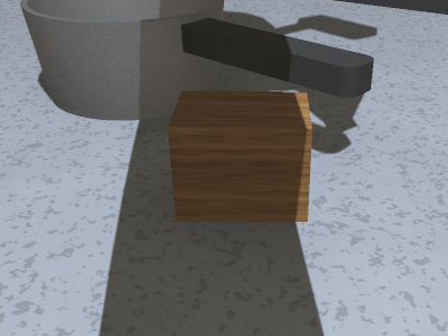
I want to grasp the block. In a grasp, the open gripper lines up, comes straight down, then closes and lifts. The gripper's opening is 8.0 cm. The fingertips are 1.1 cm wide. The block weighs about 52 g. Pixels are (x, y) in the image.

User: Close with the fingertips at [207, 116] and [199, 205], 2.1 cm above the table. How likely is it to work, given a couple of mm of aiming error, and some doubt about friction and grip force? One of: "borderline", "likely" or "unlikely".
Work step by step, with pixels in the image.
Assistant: Way in: clear.
The fingers overlap it by 2.1 cm from their tips.
Width at the pads: 3.8 cm
Once gripped, the pads press on it head-on.
Weight: about 52 g
Center of mass: [243, 154], 1.6 cm horizontally from the middle of where it's gripped
The pads can hold that.
Answer: likely
